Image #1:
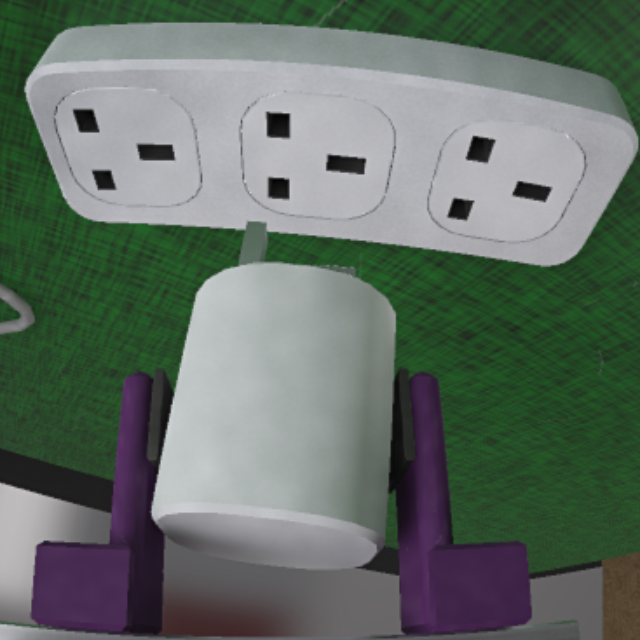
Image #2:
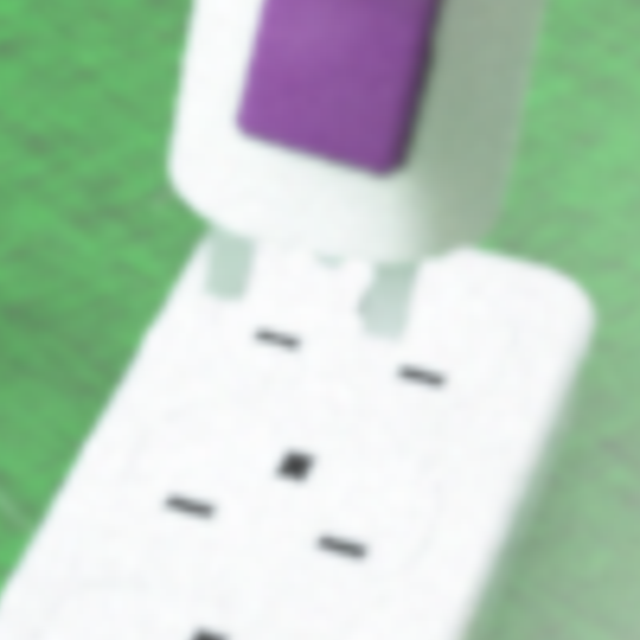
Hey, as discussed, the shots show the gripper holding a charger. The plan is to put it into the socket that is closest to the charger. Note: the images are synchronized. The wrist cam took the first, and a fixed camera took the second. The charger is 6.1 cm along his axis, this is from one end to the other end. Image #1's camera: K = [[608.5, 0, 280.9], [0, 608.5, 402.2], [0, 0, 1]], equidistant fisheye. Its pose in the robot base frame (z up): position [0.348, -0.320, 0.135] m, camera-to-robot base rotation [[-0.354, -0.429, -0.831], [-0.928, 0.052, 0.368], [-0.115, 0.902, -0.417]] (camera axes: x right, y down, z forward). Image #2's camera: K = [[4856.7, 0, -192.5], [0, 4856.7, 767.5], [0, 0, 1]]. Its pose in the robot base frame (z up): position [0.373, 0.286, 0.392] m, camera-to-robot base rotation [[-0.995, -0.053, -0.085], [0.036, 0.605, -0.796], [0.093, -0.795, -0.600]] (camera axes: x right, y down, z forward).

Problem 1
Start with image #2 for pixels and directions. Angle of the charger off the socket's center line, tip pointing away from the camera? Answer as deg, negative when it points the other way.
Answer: 0

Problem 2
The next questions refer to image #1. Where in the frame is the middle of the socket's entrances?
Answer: (316, 161)

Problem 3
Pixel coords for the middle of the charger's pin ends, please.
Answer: (302, 266)

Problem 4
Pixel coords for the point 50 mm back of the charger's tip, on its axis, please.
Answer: (274, 488)

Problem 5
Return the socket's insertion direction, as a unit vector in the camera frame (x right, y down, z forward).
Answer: [0.11, -0.90, 0.42]

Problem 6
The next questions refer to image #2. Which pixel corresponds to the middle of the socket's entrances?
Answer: (282, 492)

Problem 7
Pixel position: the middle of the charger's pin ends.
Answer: (320, 283)

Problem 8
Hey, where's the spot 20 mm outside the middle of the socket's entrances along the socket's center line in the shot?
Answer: (304, 372)

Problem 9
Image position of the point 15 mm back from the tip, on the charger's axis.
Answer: (337, 188)

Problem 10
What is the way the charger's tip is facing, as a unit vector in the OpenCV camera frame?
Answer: [-0.09, 0.79, 0.60]

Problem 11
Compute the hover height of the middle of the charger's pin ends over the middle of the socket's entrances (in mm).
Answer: 34.4 mm

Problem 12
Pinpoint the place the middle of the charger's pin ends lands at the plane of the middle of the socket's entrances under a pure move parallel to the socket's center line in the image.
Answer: (281, 492)

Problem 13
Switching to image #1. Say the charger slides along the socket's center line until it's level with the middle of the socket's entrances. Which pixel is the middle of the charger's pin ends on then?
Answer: (315, 161)

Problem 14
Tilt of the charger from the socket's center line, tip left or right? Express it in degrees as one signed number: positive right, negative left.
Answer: 0
